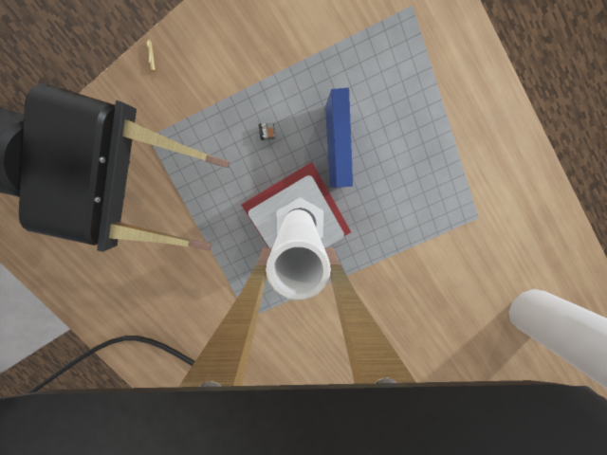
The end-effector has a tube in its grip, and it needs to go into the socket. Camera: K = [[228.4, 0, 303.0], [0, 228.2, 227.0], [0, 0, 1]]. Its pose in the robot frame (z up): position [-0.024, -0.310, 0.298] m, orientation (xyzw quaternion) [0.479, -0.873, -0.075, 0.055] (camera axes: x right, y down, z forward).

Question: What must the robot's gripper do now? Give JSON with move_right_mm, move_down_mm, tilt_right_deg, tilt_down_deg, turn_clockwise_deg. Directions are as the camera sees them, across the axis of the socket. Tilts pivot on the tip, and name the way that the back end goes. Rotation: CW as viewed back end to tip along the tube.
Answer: {"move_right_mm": 2.0, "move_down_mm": -0.1, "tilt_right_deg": 0, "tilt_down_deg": 0, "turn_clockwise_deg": 0}

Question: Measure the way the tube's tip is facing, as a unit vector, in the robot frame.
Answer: [0.00, 0.00, -1.00]

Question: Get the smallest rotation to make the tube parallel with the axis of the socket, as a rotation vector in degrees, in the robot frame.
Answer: [0, 0, 0]

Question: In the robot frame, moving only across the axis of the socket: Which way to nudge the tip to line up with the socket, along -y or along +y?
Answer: -y

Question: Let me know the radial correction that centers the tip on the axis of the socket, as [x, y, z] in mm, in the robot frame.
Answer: [-1.0, -1.7, 0.0]
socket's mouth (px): (300, 224)
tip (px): (298, 224)
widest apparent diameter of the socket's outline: 33 px
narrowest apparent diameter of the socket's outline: 32 px
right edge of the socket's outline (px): (316, 224)
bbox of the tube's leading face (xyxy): [283, 209, 313, 239]
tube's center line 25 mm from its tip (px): (298, 229)
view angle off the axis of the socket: 10°
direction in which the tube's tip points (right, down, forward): [-0.02, -0.18, 0.98]
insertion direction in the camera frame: [-0.02, -0.18, 0.98]
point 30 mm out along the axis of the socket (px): (300, 229)

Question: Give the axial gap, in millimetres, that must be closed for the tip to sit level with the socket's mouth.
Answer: Can't tell exactly from nearly end-on: roughly 0 to 19 mm. A side view would settle it.
